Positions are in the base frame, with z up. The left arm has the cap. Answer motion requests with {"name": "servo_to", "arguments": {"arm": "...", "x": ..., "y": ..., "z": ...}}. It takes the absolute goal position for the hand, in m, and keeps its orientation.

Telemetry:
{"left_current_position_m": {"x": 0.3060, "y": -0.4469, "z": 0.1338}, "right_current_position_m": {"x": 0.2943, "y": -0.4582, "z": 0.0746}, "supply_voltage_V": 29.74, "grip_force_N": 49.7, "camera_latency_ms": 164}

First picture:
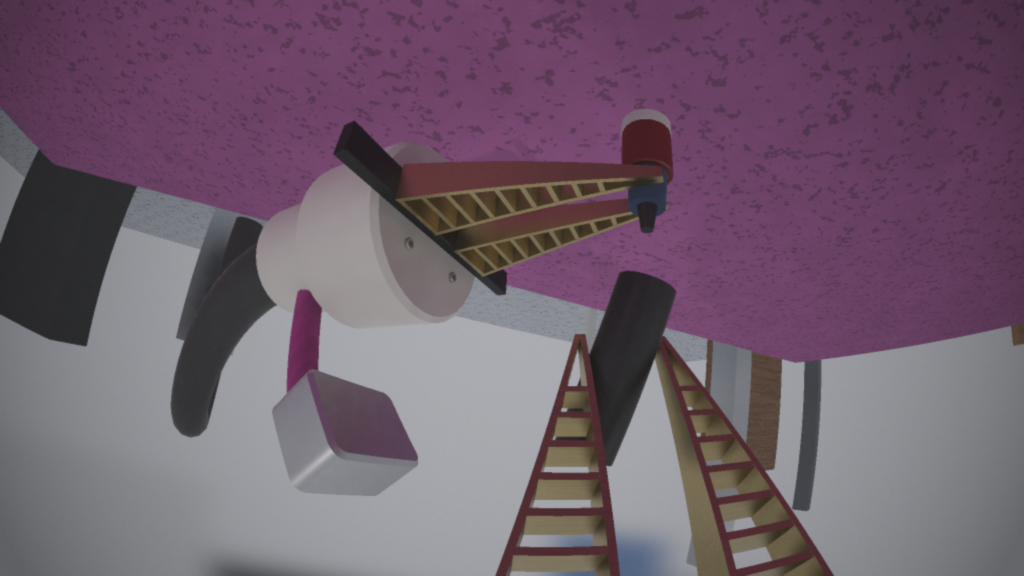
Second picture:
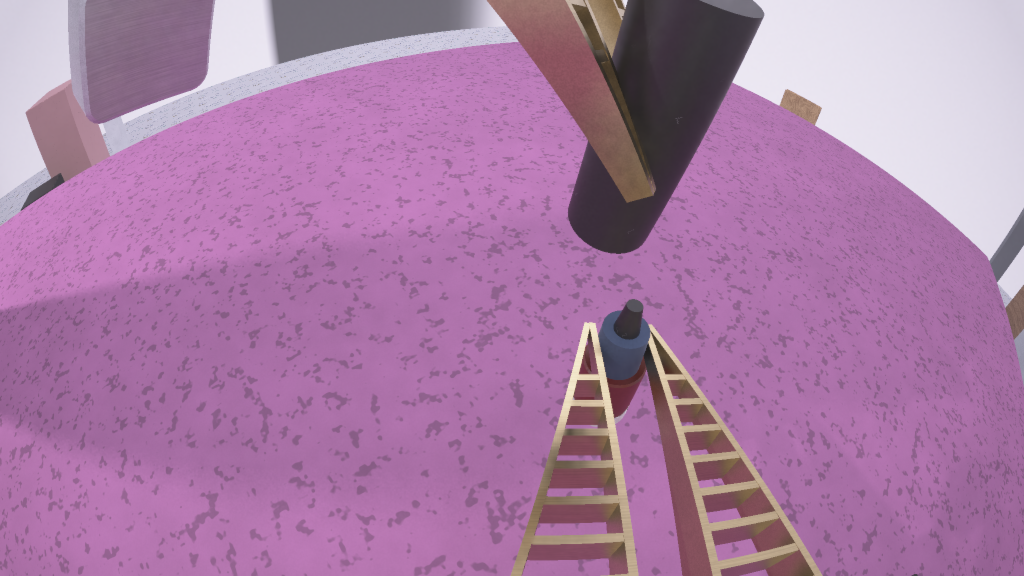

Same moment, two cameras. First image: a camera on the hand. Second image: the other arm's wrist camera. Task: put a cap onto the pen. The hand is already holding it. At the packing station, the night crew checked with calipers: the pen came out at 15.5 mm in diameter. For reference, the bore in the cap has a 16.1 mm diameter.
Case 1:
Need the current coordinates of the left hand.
{"x": 0.3060, "y": -0.4469, "z": 0.1338}
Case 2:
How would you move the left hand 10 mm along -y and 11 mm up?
{"name": "servo_to", "arguments": {"arm": "left", "x": 0.3060, "y": -0.4569, "z": 0.1448}}
